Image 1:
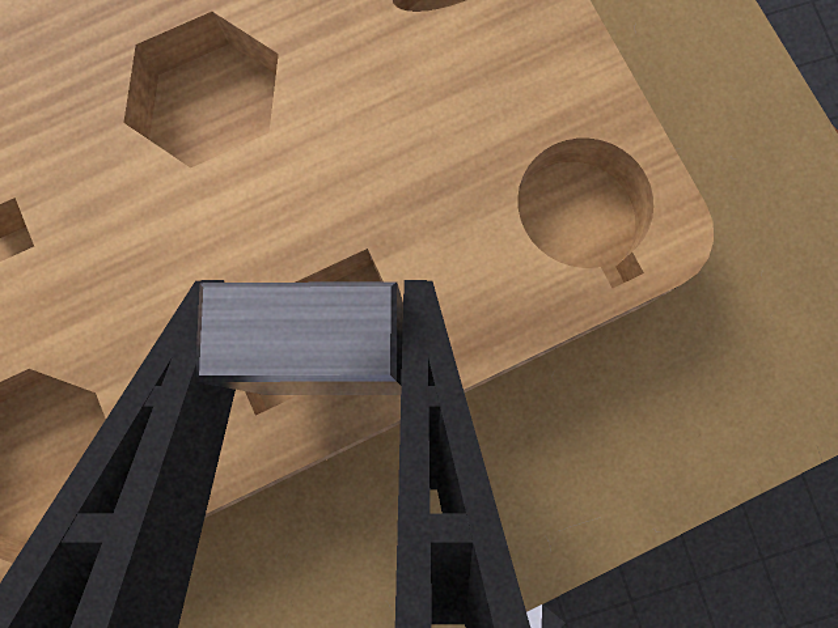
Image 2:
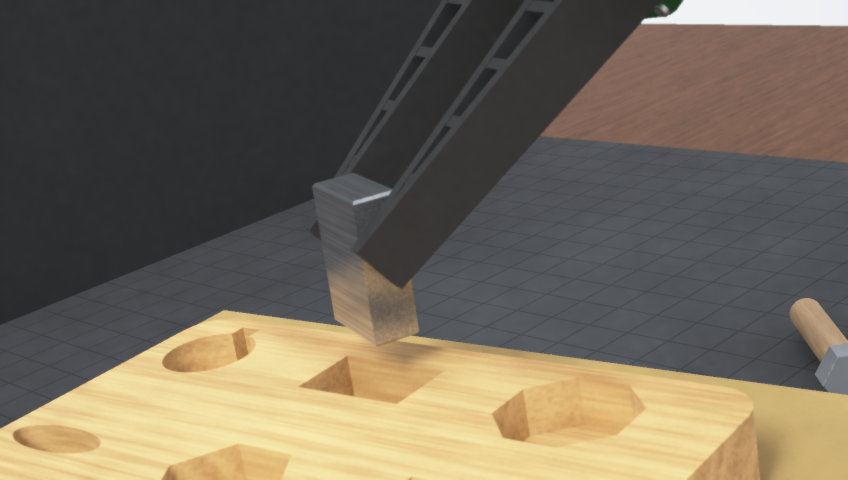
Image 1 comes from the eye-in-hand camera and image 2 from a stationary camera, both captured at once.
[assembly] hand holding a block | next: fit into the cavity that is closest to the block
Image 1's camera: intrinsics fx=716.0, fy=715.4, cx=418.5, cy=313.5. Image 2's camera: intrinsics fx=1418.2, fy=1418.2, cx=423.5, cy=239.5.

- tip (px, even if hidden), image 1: (339, 360)
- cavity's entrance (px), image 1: (312, 330)
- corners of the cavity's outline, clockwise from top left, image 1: (213, 319), (367, 248), (412, 341), (255, 415)
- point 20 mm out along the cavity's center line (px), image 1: (293, 313)
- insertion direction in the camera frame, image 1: [0.01, 0.16, 0.99]
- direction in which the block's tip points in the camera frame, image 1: [0.03, 0.16, 0.99]
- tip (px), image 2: (376, 327)
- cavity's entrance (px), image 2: (370, 378)
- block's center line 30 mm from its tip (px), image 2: (359, 220)
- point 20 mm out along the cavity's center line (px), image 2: (358, 307)
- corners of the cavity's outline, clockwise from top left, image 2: (297, 386), (347, 355), (444, 370), (397, 404)
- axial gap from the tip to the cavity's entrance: 10.3 mm
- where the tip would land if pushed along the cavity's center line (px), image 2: (382, 363)
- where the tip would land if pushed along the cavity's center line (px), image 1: (346, 365)
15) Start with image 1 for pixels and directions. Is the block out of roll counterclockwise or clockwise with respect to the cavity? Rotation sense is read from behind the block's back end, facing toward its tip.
clockwise
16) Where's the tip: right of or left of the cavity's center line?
right
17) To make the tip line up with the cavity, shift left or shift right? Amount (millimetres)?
left, 6.6 mm
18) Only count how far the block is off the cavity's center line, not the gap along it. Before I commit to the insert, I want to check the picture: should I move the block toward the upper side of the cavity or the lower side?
Move it toward the upper side in the picture.
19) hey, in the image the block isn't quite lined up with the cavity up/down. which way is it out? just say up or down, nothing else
down
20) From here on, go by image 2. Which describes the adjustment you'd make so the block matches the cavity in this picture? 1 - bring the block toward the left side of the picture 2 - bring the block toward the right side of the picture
1
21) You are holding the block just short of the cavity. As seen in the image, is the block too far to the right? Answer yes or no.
Yes
